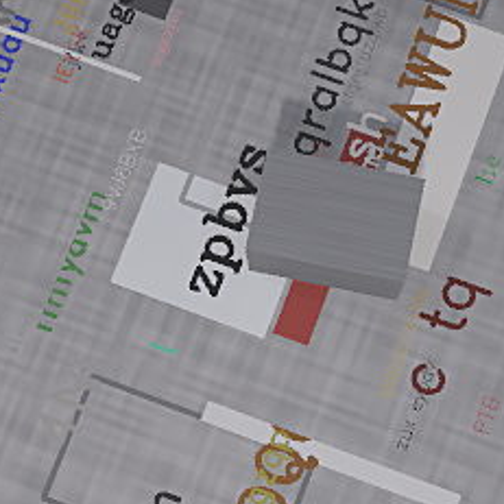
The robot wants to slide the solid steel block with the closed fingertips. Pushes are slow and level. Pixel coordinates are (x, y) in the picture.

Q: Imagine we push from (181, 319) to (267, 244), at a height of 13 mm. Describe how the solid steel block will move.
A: It slides, and turns clockwise by about 20° (seen from above).
